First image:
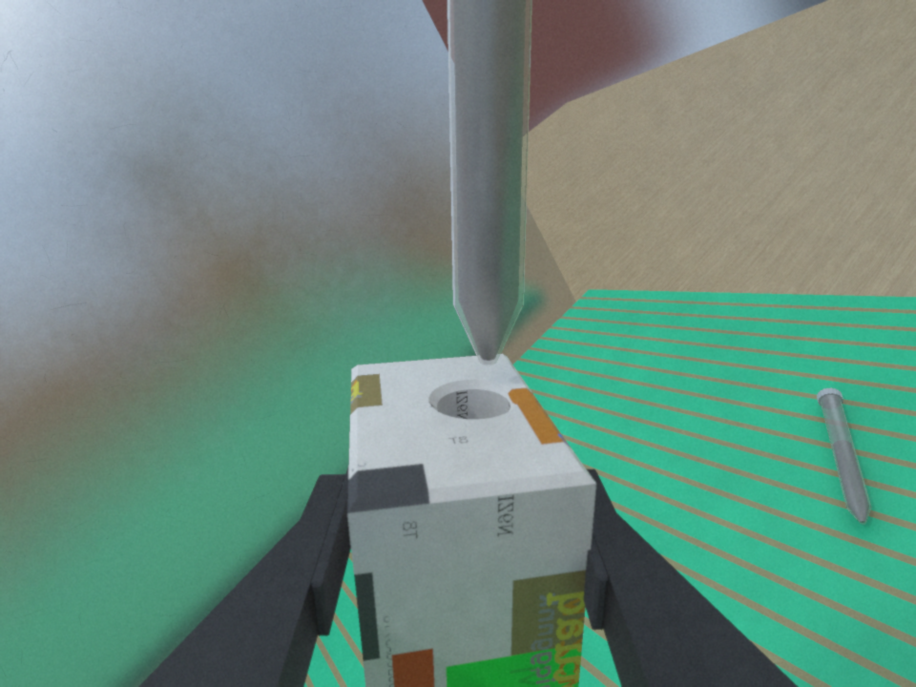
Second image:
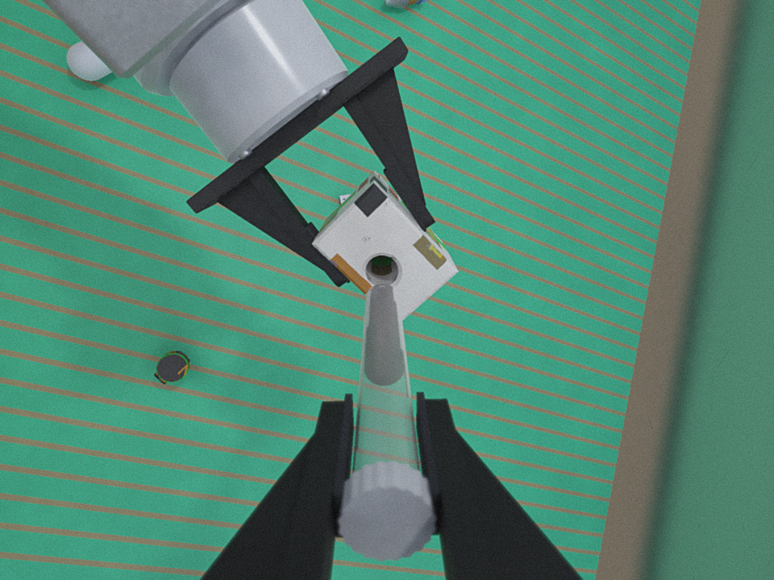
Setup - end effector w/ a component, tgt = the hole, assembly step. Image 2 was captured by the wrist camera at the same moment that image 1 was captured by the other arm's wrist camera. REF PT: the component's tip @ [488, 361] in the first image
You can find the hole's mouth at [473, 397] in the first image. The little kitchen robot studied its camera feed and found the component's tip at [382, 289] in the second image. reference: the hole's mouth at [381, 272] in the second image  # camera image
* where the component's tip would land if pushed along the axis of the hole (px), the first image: [488, 387]
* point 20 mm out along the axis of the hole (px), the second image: [382, 289]
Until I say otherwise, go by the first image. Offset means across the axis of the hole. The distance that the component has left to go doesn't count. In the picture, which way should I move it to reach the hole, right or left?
left
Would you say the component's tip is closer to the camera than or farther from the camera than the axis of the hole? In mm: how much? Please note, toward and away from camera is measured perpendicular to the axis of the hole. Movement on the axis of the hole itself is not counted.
farther, 4.5 mm
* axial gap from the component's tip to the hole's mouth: 5.0 mm
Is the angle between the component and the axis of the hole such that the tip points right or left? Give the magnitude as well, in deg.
0.0°
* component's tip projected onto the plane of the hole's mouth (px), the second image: [382, 285]
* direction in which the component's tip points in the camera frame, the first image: [0.02, 0.94, 0.35]
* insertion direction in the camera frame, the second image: [-0.02, -0.34, 0.94]
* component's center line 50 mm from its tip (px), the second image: [383, 349]
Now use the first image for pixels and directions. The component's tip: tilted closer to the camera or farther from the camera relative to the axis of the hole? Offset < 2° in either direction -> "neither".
neither
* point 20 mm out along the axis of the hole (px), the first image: [472, 287]
